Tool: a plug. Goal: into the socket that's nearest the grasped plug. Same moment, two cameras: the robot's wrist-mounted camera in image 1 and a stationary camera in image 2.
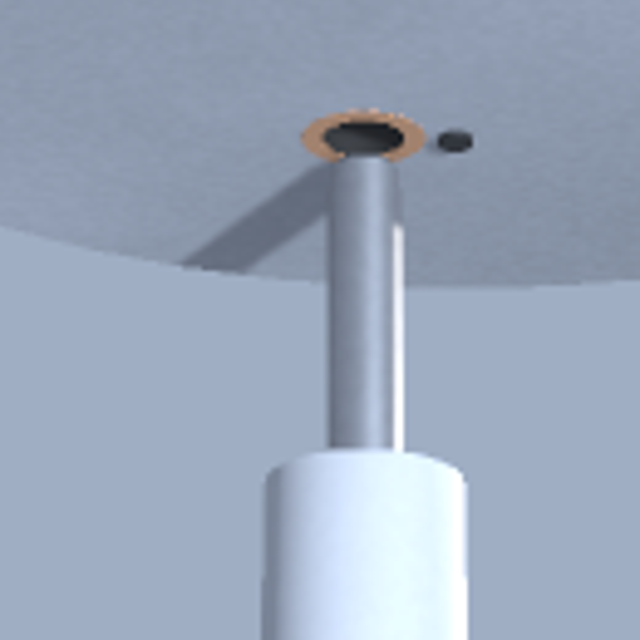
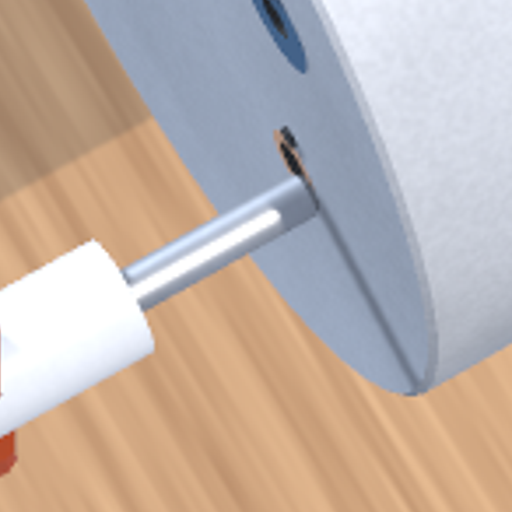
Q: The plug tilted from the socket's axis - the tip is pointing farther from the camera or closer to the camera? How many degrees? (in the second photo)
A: 0 degrees
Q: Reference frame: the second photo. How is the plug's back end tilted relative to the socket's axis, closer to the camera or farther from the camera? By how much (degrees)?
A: 0 degrees
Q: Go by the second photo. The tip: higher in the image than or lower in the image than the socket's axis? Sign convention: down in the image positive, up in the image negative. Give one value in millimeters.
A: 3
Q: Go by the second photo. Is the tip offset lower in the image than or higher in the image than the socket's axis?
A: Lower
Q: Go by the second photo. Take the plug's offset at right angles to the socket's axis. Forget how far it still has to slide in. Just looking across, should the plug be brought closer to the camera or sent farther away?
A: farther away
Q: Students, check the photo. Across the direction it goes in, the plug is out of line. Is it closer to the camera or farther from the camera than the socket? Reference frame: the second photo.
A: Closer
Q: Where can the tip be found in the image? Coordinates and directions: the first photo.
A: [364, 162]
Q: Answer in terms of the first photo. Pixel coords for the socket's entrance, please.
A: [363, 138]
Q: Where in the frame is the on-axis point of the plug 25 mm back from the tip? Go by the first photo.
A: [364, 622]
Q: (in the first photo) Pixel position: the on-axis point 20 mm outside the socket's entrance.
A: [363, 501]
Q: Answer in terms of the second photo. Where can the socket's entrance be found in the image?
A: [294, 165]
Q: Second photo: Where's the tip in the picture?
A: [310, 191]
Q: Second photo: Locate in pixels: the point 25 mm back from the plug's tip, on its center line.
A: [48, 337]
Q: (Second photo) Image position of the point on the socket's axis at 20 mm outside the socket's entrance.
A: [86, 281]
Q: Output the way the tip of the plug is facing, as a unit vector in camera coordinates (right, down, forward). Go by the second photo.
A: [0.85, -0.48, 0.22]
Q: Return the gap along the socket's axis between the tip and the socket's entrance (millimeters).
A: 0 mm
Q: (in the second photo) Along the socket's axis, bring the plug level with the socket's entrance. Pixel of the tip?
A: [312, 190]
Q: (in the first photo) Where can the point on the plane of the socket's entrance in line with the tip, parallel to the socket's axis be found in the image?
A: [364, 159]
